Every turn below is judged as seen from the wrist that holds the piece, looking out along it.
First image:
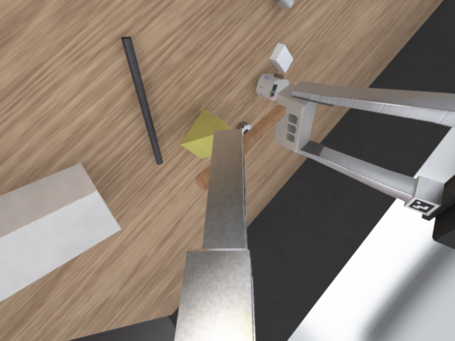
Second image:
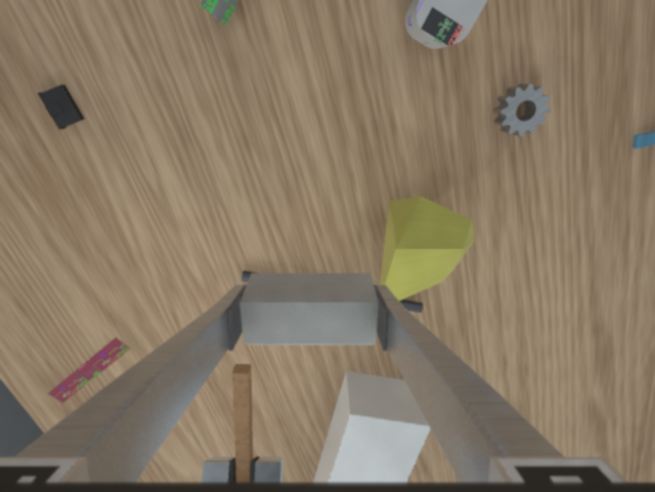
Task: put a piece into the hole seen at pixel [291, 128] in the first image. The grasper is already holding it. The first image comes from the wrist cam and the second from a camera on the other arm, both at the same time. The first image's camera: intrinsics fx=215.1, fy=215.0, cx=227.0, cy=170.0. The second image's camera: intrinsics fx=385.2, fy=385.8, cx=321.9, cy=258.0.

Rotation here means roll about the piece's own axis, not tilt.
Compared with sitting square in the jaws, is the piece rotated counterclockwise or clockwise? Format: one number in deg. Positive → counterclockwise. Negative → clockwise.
0
